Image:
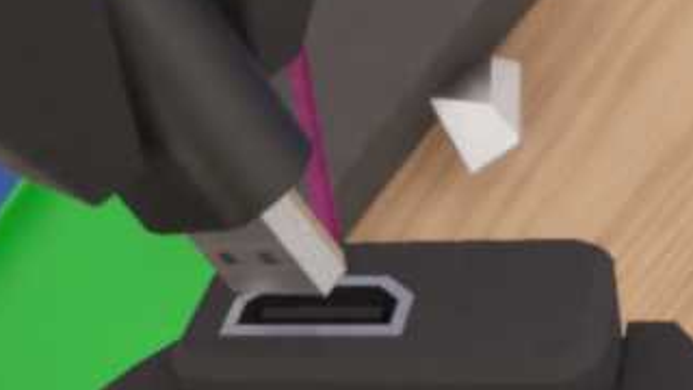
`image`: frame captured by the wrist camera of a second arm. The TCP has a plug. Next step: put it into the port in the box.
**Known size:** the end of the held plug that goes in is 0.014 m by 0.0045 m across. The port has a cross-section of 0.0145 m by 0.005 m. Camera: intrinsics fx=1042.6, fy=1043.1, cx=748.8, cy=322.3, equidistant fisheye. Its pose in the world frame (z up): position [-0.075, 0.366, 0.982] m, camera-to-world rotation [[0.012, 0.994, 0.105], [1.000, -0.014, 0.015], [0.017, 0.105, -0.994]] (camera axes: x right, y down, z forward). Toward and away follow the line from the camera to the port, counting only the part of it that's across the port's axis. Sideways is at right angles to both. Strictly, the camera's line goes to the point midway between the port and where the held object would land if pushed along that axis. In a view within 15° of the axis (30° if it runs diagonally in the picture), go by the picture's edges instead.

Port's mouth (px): (318, 305)
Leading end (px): (294, 275)
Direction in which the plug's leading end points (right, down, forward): [0.37, 0.68, 0.64]
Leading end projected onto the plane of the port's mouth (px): (310, 320)

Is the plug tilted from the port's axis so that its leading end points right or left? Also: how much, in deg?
Right, 19 degrees

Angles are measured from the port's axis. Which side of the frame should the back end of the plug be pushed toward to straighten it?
Right

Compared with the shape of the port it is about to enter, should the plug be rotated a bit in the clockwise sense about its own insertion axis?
No

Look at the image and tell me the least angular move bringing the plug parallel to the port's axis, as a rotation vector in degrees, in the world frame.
[-13, 0, -17]

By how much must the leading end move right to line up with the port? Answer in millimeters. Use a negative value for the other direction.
1.1

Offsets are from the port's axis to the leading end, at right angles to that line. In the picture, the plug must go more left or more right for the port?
More right

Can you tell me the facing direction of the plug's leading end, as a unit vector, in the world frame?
[0.74, 0.37, -0.56]

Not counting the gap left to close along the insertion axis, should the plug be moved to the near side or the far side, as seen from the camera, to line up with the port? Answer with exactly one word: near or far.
far
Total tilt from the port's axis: 22 degrees
